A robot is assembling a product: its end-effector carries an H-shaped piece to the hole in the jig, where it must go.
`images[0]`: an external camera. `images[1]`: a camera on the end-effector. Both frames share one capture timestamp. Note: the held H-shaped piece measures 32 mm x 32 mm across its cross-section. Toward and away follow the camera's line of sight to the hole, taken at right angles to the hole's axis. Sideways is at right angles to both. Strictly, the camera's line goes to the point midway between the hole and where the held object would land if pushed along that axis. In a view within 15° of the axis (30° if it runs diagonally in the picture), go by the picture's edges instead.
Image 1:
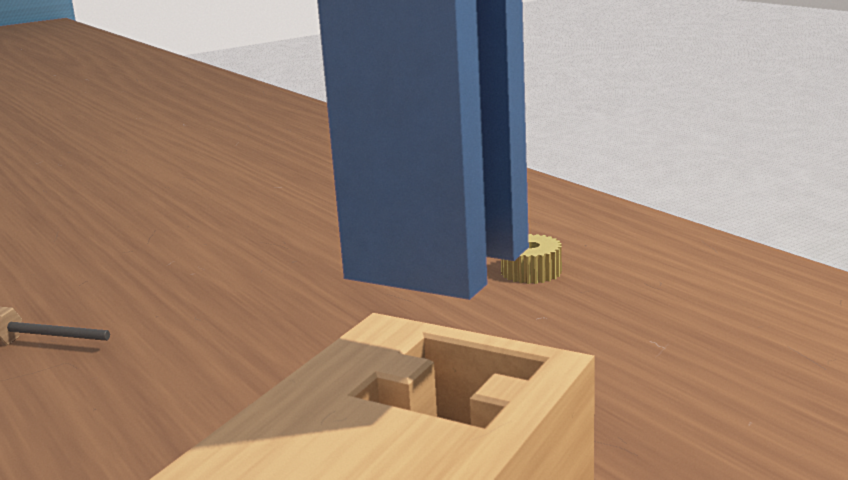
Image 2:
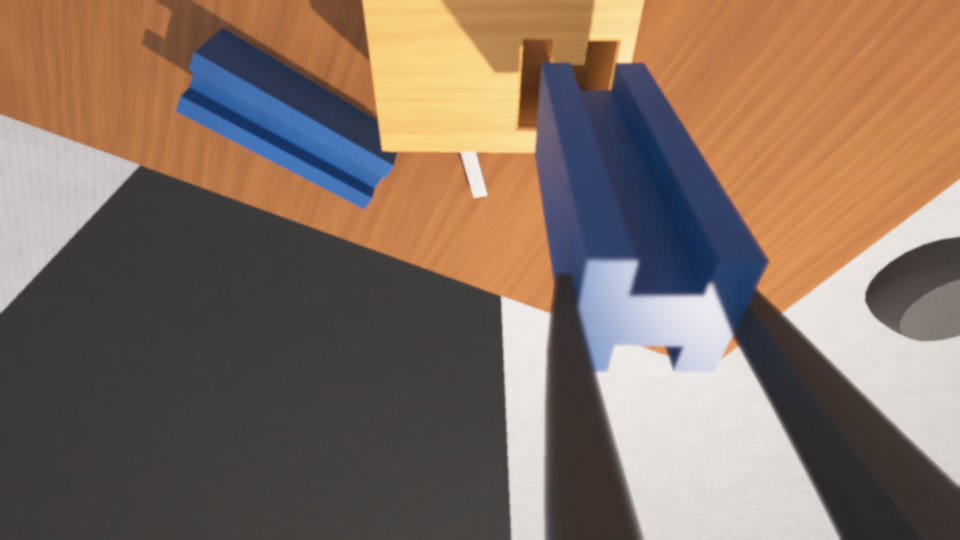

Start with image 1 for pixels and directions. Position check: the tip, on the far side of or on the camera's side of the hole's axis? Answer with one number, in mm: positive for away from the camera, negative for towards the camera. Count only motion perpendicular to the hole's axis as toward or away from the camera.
4.5
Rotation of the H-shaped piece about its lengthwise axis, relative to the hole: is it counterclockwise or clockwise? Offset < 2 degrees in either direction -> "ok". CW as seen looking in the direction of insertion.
ok
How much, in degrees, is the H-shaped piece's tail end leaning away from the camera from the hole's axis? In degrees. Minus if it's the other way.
0
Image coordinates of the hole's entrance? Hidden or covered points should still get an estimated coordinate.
(451,375)
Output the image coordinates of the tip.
(438,263)
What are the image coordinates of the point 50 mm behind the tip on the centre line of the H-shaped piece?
(425,49)
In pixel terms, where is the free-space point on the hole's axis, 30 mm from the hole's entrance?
(445,259)
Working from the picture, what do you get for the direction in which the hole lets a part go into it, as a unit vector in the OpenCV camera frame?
[0.05, 0.93, 0.35]
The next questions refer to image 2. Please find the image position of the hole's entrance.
(565,87)
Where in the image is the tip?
(585,110)
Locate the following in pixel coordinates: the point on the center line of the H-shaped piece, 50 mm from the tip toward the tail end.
(614,194)
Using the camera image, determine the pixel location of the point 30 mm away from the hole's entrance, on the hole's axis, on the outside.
(575,124)
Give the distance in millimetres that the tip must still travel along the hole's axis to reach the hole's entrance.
27.4 mm
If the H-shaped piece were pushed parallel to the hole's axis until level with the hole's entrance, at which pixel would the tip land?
(574,78)
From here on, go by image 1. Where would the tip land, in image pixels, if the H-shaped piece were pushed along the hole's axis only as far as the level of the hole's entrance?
(444,367)
